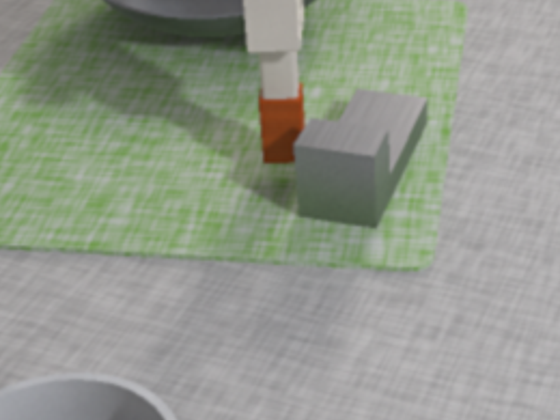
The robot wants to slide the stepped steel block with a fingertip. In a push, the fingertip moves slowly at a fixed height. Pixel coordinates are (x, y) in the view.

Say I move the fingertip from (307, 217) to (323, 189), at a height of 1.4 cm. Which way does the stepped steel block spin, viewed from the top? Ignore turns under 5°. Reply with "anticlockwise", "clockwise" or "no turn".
no turn
